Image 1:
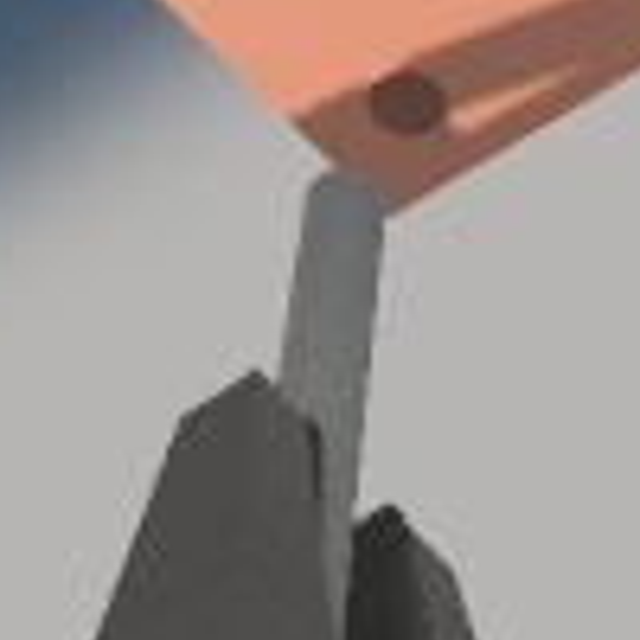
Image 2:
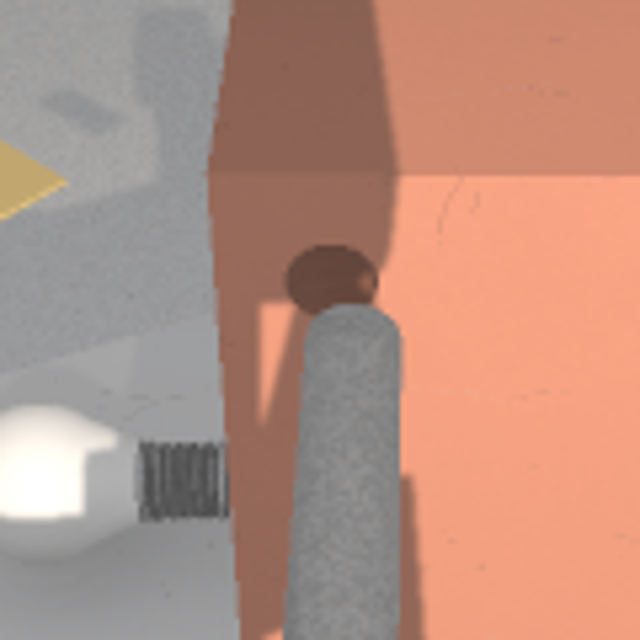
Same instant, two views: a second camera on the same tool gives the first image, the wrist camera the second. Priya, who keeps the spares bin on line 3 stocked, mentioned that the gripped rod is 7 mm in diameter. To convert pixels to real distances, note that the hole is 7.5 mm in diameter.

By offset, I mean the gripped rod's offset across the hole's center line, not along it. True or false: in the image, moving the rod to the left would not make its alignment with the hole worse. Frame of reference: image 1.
False
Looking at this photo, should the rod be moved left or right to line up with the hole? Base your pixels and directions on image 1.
It should be moved right.
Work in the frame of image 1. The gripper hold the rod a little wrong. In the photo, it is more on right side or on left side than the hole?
Left side
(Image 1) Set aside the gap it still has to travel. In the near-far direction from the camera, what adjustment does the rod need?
Move it nearer the camera.
